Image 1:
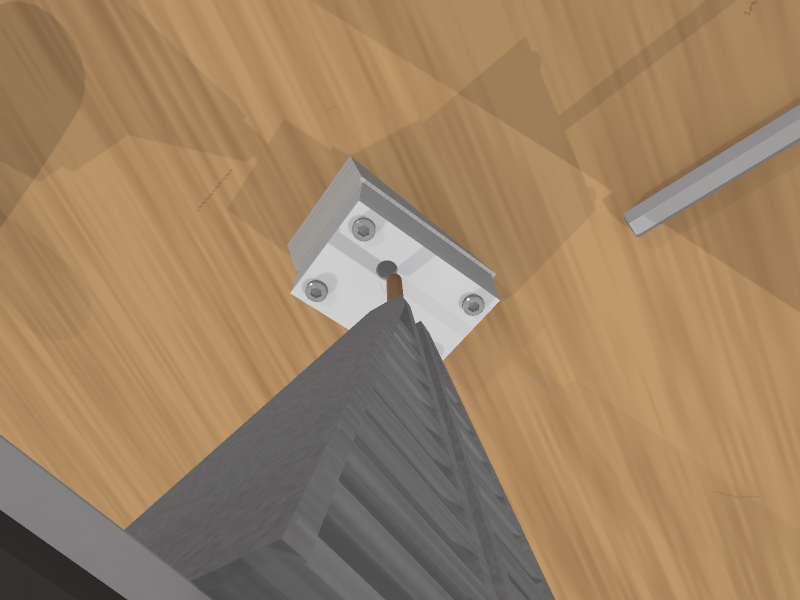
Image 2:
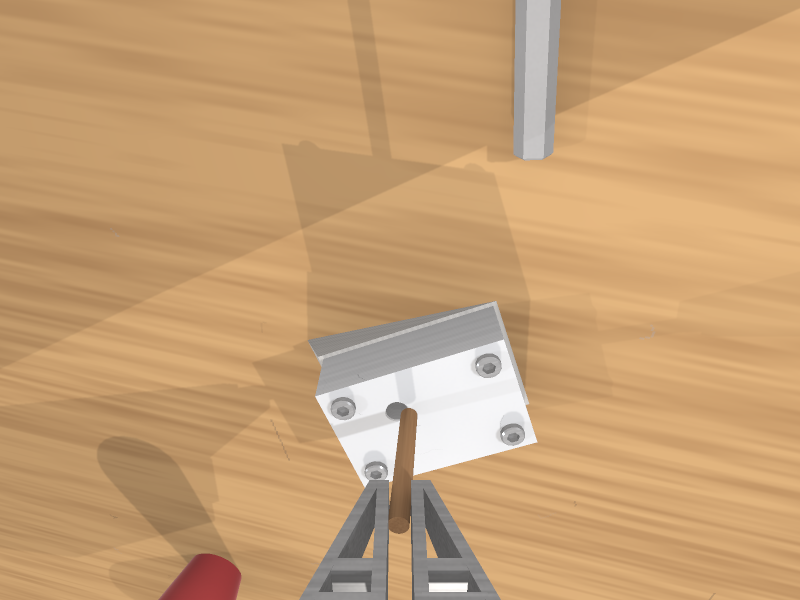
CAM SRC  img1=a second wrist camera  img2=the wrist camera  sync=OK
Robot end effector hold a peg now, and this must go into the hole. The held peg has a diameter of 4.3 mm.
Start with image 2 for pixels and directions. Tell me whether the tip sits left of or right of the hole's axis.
right

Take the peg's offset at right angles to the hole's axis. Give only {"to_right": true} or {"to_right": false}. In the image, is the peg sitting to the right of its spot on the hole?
{"to_right": true}

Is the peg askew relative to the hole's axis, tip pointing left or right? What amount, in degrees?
right, 4°
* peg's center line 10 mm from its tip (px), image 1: (394,293)
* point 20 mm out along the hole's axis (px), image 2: (396,469)
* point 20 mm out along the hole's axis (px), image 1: (385,304)

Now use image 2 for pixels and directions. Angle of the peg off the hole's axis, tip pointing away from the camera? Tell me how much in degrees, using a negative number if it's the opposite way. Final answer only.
5

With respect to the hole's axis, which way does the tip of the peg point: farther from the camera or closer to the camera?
farther
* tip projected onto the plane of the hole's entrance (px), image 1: (394,278)
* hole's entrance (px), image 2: (397,411)
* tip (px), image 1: (394,280)
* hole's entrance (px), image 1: (387,270)
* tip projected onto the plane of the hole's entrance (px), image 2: (409,410)
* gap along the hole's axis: 1.7 mm
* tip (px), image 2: (409,415)
